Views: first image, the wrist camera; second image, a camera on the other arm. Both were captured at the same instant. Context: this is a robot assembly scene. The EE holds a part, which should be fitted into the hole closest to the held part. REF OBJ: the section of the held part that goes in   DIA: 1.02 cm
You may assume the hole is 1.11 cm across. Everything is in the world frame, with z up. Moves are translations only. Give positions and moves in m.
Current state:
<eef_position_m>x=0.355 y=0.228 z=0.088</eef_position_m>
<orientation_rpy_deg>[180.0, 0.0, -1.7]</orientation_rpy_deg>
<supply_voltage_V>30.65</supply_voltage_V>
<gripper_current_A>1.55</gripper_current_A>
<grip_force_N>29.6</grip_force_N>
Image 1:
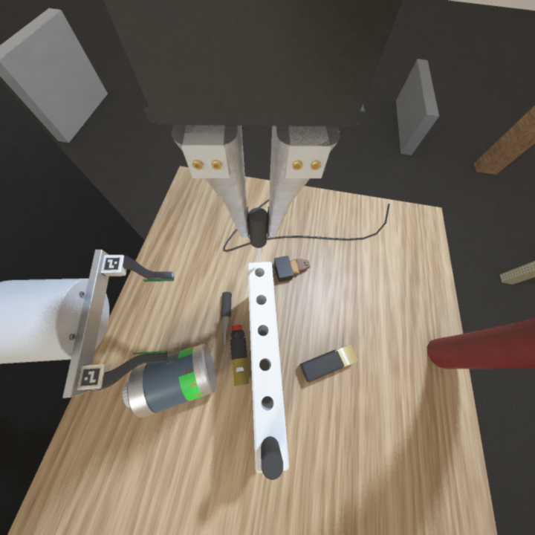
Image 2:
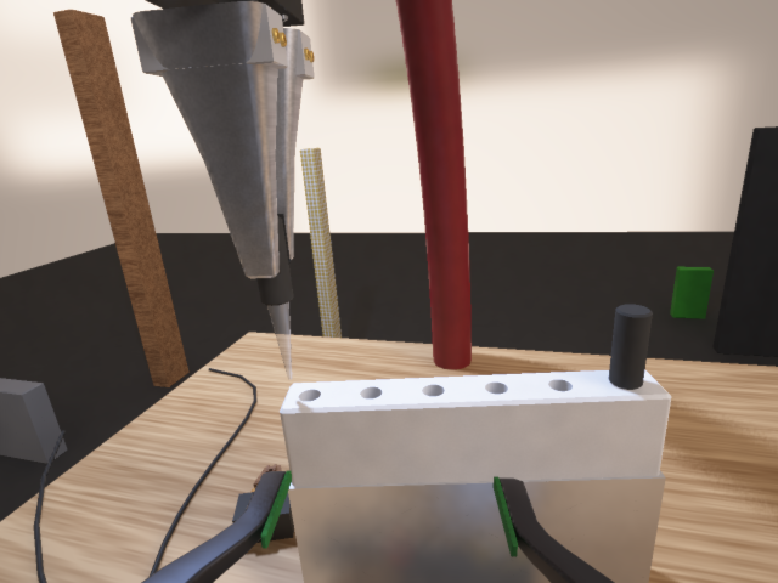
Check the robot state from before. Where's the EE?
x=0.355 y=0.228 z=0.088
